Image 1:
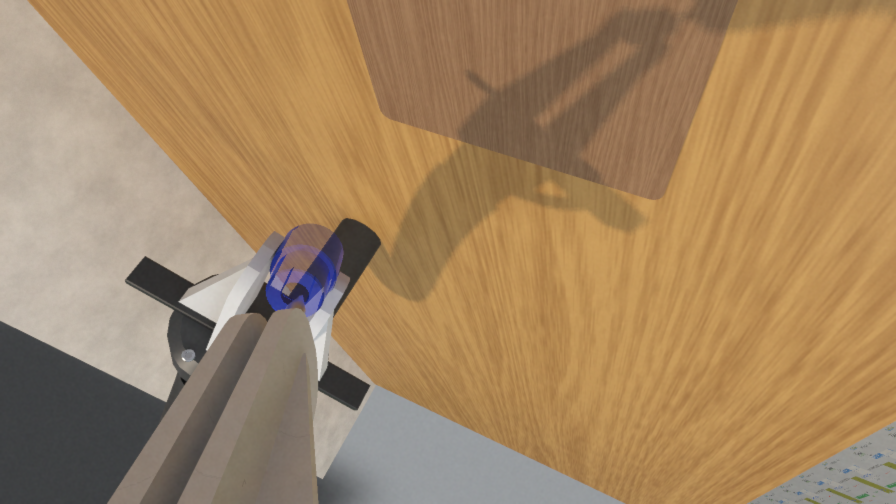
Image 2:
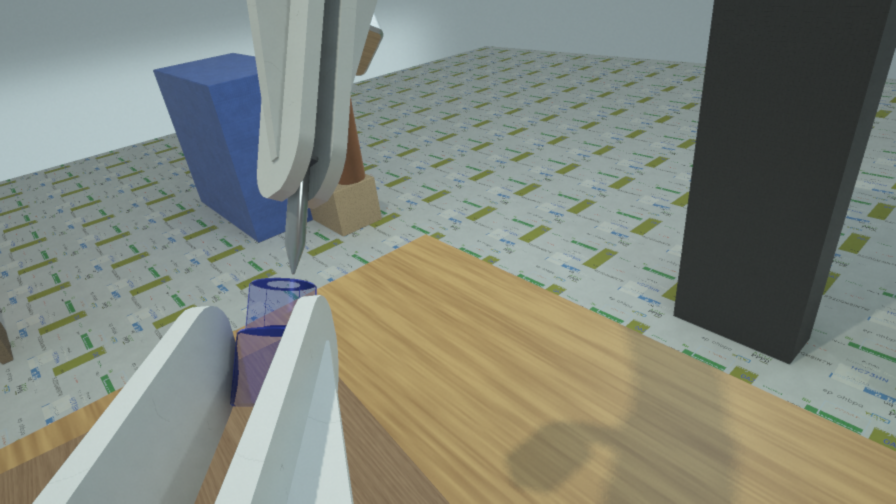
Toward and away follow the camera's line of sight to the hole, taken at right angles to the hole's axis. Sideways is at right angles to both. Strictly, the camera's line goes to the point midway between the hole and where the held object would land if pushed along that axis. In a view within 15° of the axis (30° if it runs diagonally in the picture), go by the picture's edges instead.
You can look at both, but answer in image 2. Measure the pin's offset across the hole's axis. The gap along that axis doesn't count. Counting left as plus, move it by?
1.7 mm
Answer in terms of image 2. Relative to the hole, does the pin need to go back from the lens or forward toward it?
Forward toward the lens, 1.9 mm.
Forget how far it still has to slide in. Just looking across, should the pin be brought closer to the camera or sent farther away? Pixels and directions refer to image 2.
closer
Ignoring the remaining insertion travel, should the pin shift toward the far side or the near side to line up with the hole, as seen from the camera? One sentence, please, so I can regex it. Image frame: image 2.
It should shift toward the near side.
